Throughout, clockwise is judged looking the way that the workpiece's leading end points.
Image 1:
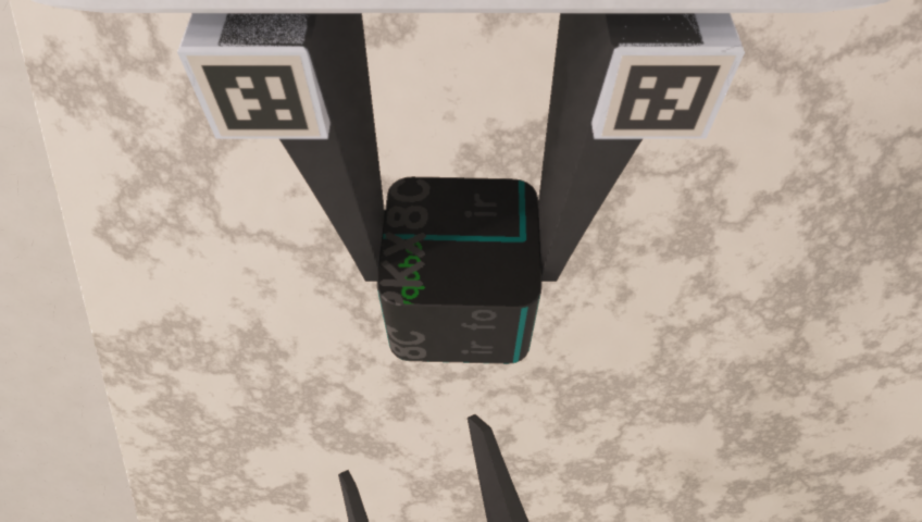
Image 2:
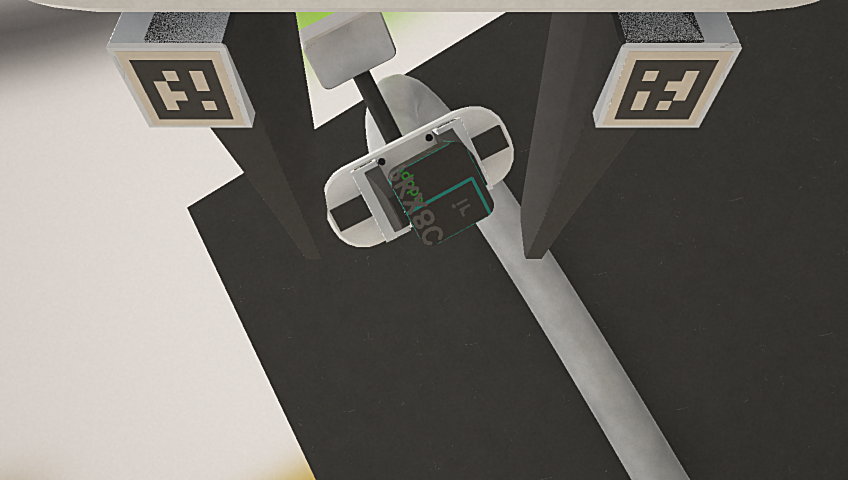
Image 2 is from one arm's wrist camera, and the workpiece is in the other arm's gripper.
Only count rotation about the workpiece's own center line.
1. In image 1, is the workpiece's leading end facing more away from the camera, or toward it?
Away

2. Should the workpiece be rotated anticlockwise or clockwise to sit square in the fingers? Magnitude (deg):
Anticlockwise, 2°
